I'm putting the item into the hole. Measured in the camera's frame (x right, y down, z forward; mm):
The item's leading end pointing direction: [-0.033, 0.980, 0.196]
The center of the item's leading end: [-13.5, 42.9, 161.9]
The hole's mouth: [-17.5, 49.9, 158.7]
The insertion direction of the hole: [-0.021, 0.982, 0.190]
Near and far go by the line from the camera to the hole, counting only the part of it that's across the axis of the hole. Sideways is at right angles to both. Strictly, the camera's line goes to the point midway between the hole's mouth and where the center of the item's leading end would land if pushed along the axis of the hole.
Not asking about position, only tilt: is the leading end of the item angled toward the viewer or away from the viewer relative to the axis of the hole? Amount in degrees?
0 degrees

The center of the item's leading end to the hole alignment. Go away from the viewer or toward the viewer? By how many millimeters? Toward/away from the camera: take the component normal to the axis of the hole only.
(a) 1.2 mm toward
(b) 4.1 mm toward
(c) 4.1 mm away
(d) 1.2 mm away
b

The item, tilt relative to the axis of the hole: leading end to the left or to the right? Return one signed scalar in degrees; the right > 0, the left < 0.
-1

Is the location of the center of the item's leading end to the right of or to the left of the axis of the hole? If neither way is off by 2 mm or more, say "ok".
right
